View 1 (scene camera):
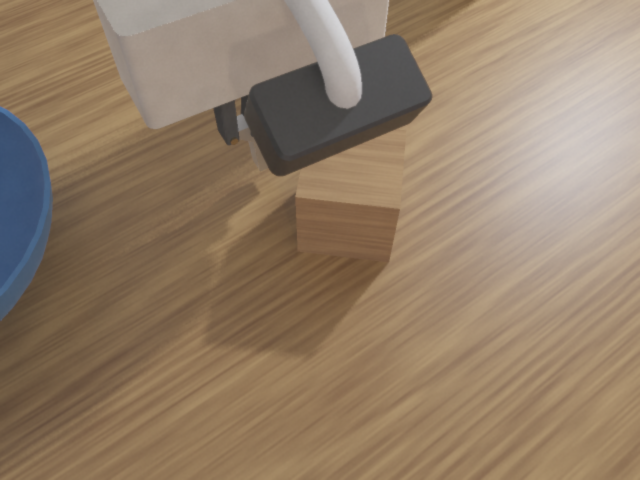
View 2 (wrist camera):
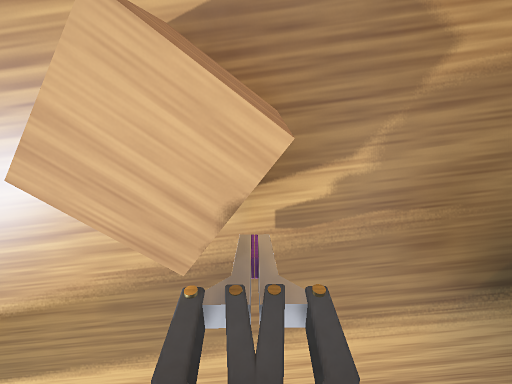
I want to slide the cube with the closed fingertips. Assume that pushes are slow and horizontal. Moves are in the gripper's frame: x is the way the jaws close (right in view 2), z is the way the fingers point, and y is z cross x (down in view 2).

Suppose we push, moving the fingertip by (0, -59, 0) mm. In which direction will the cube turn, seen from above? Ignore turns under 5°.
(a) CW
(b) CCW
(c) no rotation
b

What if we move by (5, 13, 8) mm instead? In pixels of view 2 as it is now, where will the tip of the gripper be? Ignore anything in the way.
(264, 254)

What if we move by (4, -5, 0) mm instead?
(263, 234)

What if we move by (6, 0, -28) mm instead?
(271, 287)

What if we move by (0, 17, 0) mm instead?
(254, 271)

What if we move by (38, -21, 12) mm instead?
(330, 193)

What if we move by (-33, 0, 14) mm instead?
(192, 229)
